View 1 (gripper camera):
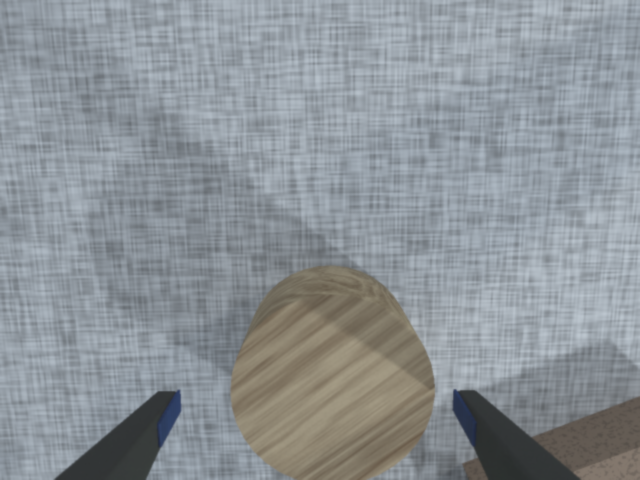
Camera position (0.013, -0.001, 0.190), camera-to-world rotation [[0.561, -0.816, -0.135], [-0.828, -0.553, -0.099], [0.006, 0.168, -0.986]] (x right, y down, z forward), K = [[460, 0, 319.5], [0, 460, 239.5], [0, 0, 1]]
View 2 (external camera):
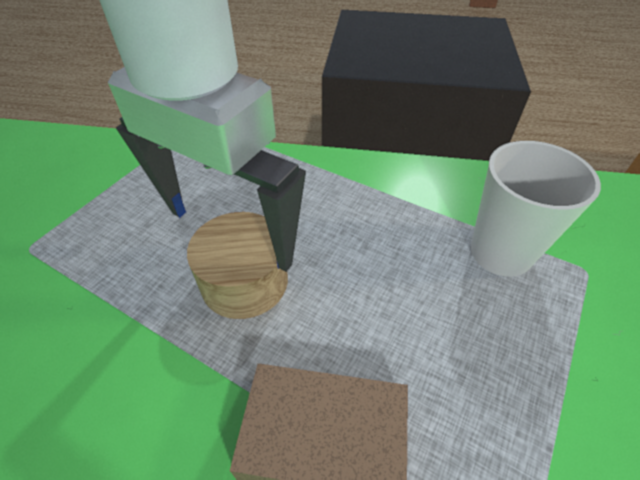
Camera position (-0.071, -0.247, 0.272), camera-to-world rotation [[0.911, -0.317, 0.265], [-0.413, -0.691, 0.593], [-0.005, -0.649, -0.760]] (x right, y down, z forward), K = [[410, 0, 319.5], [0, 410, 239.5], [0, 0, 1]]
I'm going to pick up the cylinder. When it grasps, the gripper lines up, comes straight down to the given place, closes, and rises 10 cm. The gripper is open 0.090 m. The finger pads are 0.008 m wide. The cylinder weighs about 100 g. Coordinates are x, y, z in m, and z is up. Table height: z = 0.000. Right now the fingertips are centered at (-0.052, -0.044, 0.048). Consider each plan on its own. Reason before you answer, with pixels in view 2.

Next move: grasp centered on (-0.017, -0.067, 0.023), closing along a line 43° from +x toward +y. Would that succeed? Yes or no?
Open fingertips: (258, 314) and (311, 225)
Their height above the table: 0.023 m
Way in: clear.
The fingers overlap it by 0.021 m from their tips.
They meet a corner or a slope.
That's too steep for friction to hold.
Answer: No

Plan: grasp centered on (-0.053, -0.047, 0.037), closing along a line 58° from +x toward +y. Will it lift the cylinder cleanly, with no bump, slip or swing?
Open fingertips: (213, 303) and (246, 208)
Their height above the table: 0.037 m
Way in: clear.
The fingers overlap it by 0.007 m from their tips.
Width at the pads: 0.069 m
Once gripped, the pads press on it head-on.
Weight: about 100 g
Center of mass: (240, 264), 0.005 m horizontally from the middle of where it's gripped
The pads can hold that.
Answer: Yes
